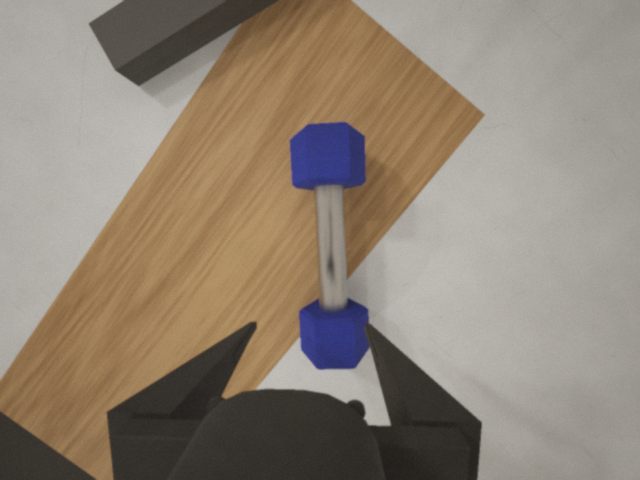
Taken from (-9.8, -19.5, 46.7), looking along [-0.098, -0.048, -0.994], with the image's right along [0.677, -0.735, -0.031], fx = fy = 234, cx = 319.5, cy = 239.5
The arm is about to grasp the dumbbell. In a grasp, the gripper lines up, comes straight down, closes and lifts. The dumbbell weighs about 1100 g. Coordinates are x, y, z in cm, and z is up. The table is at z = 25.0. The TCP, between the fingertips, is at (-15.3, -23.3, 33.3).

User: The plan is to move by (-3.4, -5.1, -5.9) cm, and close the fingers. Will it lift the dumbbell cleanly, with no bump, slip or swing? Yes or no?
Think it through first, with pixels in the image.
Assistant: Open fingertips: (295, 359) and (369, 360)
Their height above the table: 2.4 cm
Way in: clear.
Between the pads: nothing. They close 0.5 cm to the side of it.
Answer: No
